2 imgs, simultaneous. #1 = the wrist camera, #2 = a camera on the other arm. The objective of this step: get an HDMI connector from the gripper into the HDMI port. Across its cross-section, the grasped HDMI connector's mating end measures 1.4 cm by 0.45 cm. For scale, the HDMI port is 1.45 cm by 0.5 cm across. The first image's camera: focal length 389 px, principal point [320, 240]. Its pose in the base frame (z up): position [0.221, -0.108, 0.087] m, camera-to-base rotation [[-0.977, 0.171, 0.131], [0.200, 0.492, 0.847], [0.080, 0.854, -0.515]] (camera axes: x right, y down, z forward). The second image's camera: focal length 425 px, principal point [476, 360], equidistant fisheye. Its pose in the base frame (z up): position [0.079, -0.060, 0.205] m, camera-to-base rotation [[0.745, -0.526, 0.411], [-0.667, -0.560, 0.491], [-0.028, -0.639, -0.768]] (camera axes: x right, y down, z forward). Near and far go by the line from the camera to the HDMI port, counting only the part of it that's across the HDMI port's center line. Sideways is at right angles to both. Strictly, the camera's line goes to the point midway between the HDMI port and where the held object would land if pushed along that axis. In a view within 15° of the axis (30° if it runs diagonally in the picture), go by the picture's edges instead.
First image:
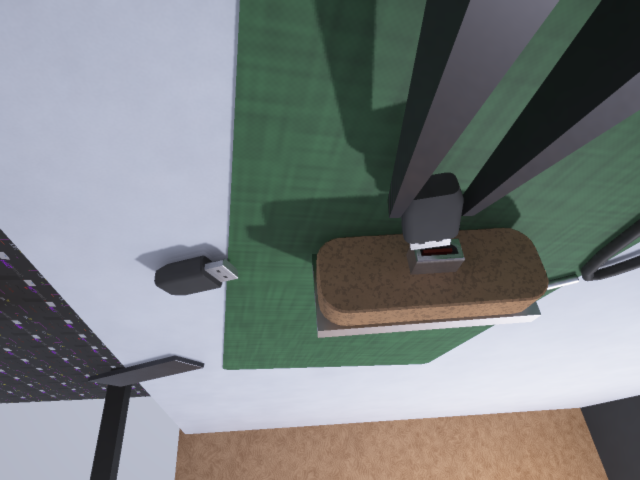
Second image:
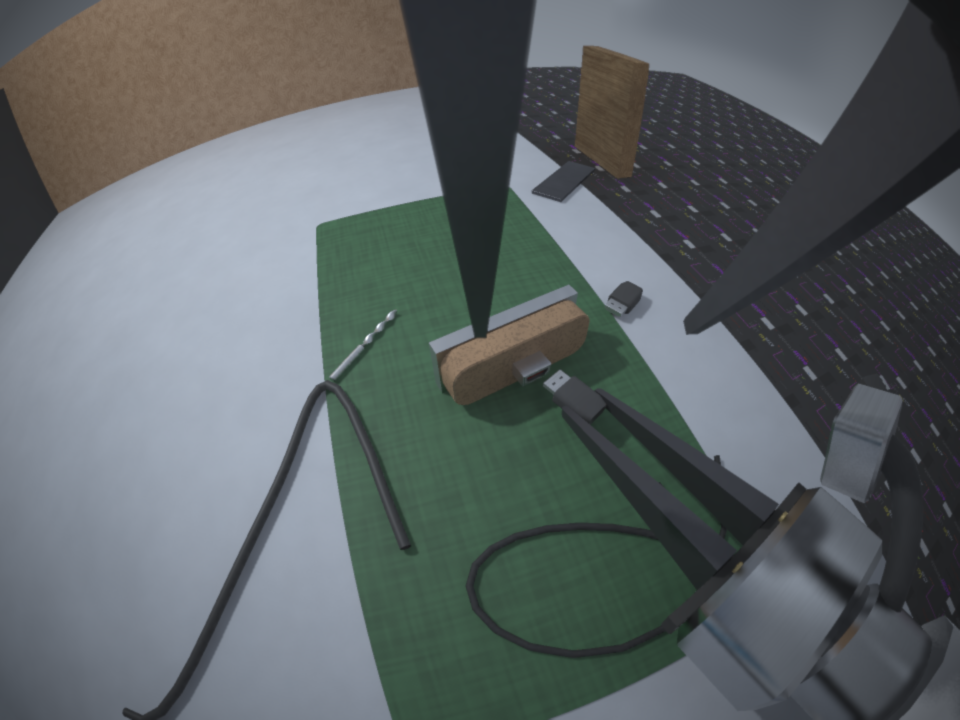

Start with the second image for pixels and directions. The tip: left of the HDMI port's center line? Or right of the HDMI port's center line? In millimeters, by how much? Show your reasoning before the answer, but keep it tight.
Tip at [551, 378], HDMI port at [537, 375]
Gap along the axis ≈ 6.1 mm
Pushed straight in, it lands at [544, 371]
Its miss has a component of 8.6 px right
Scale that way ≈ 1.77 px/mm
Offset = 8.6 / 1.77 = 4.9 mm
Answer: Right, 4.9 mm
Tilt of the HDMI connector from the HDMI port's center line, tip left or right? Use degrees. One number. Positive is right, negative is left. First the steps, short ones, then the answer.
Tip at [551, 378]
30 mm back along its center line: [592, 411]
If it were straight, that would be at [583, 417]
The difference has a component of 10.9 px right
At about 1.88 px/mm, that's 10.9 / 1.88 = 5.8 mm
Its rear end leans asin(5.8 / 30) = 11° that way, so its tip points left
Answer: -11
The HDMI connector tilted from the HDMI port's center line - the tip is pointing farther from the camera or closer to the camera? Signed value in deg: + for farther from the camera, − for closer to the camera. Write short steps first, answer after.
If it were straight, the HDMI connector would be seen about 64° from end-on
It's seen about 71° from end-on
Its rear end leans 71 - 64 = 7° farther from the camera, so its tip points closer to the camera
Answer: -7
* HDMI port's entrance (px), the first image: [438, 249]
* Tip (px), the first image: [429, 242]
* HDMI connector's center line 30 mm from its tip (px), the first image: [431, 193]
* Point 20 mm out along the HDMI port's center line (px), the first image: [454, 220]
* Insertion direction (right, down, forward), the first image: [-0.02, 0.52, 0.86]
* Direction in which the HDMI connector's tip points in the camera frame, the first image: [0.21, 0.51, 0.84]
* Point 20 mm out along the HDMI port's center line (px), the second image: [557, 400]
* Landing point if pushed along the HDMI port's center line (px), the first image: [424, 250]
